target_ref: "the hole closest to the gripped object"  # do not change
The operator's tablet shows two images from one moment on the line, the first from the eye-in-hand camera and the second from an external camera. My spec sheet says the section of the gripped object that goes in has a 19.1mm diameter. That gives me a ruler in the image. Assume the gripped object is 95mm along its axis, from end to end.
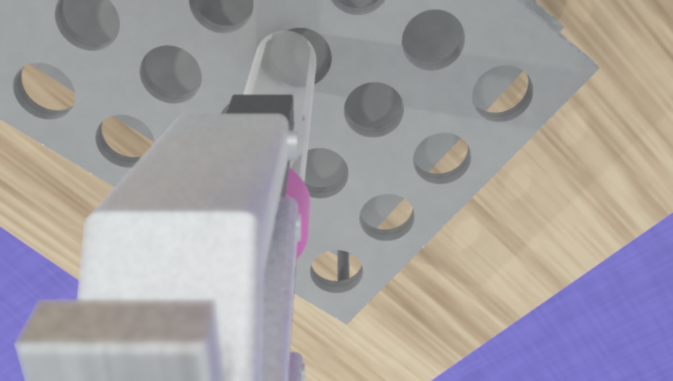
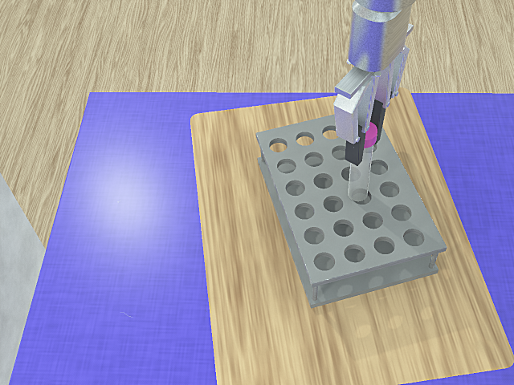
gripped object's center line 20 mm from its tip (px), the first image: [281, 84]
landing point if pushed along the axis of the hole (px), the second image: [357, 194]
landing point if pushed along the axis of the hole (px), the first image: [286, 58]
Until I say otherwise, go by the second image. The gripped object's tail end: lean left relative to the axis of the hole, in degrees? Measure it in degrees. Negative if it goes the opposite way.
1
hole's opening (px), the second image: [361, 196]
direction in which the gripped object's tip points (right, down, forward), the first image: [0.01, -0.52, 0.86]
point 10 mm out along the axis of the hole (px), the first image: [299, 69]
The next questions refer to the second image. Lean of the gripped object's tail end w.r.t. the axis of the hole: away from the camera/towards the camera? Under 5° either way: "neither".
neither
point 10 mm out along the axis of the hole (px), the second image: [362, 190]
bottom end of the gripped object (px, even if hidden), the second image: [357, 194]
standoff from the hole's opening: 0.4 mm
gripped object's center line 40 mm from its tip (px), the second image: [360, 169]
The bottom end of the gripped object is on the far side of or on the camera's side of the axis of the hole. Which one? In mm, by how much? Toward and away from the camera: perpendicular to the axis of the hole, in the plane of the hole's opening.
far side, 1.8 mm
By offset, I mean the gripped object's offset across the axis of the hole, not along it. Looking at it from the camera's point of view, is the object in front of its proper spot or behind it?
behind
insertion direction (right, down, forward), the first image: [0.00, -0.50, 0.87]
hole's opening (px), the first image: [300, 58]
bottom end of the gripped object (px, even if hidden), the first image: [286, 58]
